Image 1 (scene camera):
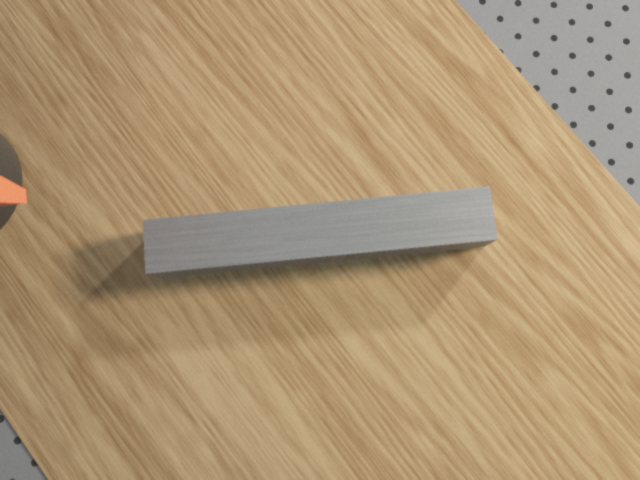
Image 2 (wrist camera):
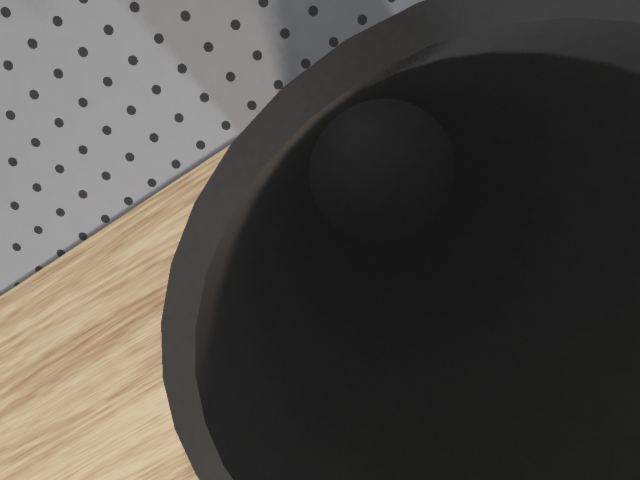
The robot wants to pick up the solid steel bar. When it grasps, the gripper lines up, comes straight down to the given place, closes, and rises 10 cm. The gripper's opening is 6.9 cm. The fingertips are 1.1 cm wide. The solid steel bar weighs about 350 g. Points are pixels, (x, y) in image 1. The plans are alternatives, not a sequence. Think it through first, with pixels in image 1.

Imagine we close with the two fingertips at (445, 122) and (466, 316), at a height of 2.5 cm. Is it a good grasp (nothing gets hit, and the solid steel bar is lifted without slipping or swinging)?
Way in: clear.
Between the pads: nothing. They close 0.7 cm short of it.
Answer: No

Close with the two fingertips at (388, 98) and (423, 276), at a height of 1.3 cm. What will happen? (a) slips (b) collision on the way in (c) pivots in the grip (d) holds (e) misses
Way in: clear.
The fingers overlap it by 0.5 cm from their tips.
Width at the pads: 2.0 cm
Once gripped, the pads press on it head-on.
Weight: about 350 g
Center of mass: (319, 233), 3.5 cm horizontally from the middle of where it's gripped
The pads can hold that.
Answer: d

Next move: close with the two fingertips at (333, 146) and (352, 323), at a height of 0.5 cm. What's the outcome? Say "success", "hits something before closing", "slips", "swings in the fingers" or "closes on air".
Way in: clear.
The fingers overlap it by 1.3 cm from their tips.
Width at the pads: 1.9 cm
Once gripped, the pads press on it head-on.
Weight: about 350 g
Center of mass: (319, 233), 0.9 cm horizontally from the middle of where it's gripped
The pads can hold that.
Answer: success

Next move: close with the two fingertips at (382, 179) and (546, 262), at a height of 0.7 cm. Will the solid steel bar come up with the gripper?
Way in: clear.
The fingers overlap it by 1.1 cm from their tips.
They meet a corner or a slope.
That's too steep for friction to hold.
Answer: No.

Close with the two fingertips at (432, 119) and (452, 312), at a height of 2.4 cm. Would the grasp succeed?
Way in: clear.
Between the pads: nothing. They close 0.6 cm short of it.
Answer: No
